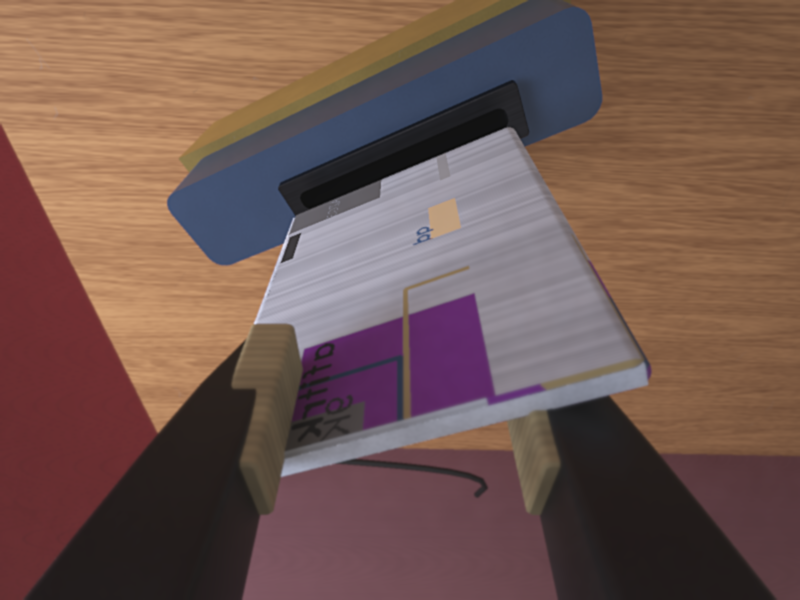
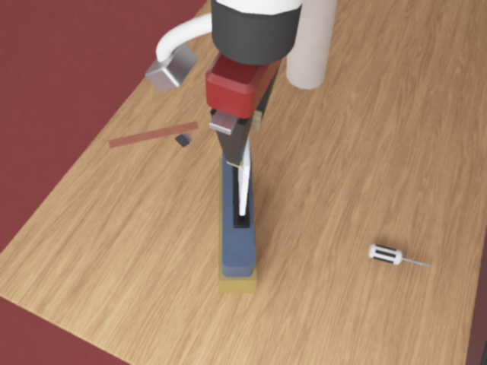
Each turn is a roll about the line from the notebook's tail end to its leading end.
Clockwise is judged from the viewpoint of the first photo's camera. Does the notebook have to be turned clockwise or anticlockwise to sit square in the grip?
Clockwise
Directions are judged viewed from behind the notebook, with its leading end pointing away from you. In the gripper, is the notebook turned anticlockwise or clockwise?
Anticlockwise
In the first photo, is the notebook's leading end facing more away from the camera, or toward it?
Away
